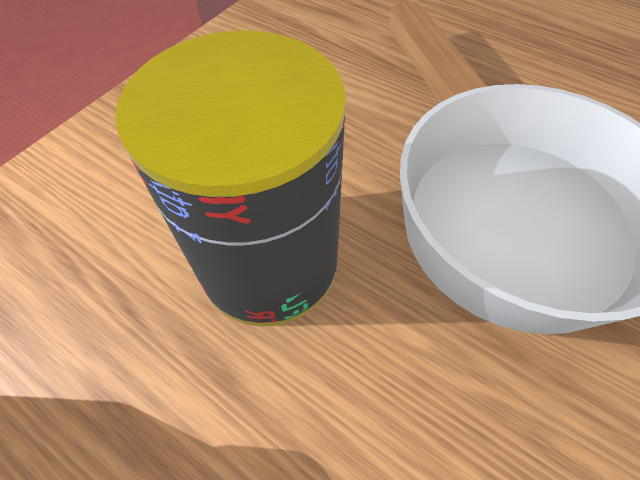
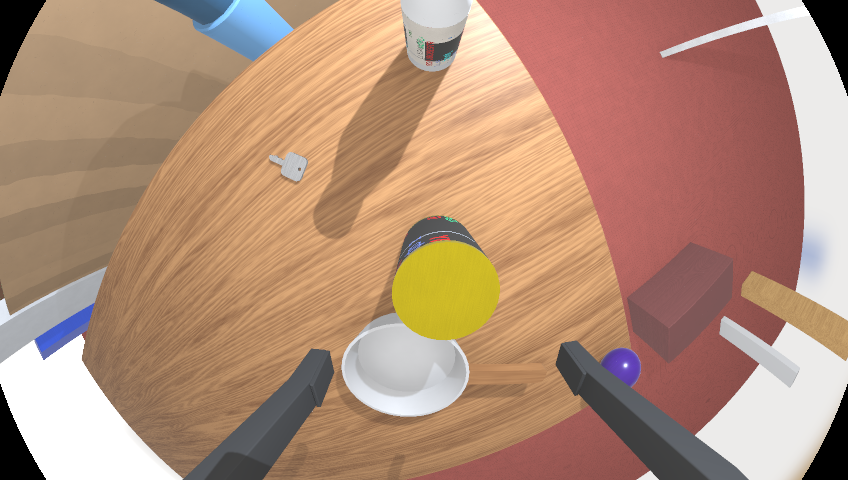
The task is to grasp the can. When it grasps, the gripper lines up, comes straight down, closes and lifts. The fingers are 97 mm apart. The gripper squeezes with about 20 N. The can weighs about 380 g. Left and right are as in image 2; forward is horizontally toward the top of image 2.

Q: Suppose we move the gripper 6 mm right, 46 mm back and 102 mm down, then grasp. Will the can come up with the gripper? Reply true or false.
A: false
